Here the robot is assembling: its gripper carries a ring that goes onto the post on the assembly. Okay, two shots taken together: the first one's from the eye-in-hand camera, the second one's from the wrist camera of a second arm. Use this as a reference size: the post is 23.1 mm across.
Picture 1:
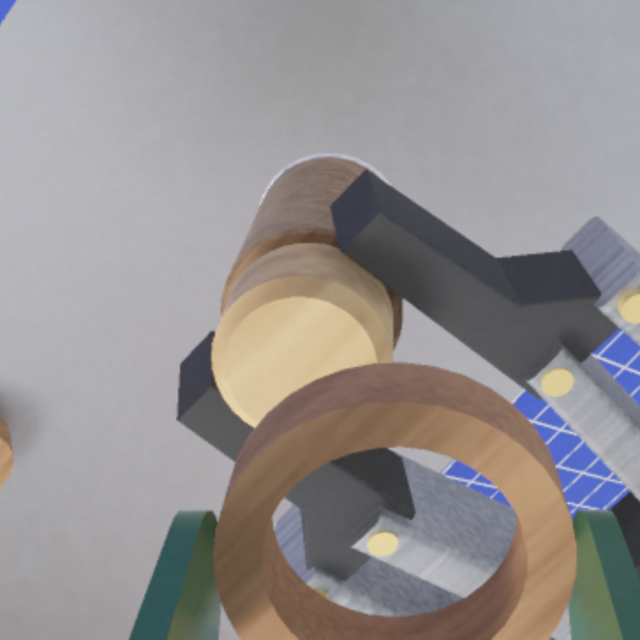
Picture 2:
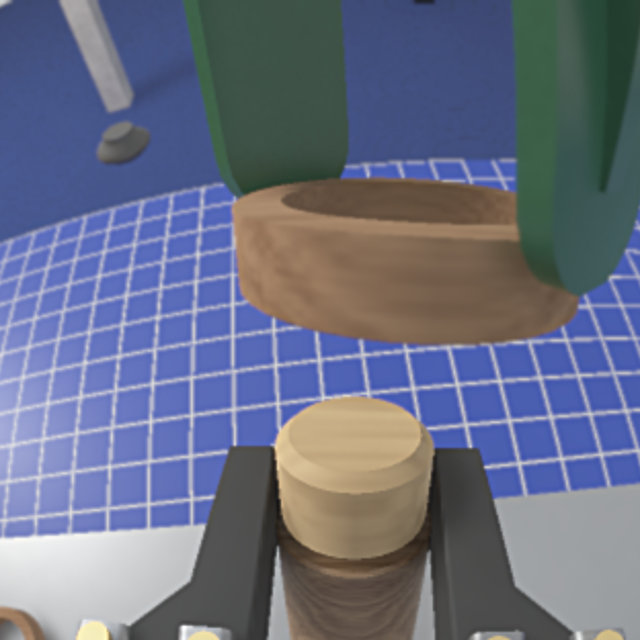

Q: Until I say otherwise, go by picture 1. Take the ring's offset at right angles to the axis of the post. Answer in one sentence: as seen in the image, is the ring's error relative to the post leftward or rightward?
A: Its error is rightward.
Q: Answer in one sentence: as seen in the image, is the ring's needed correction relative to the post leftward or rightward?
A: Its needed correction is leftward.
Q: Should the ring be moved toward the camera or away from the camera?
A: toward the camera
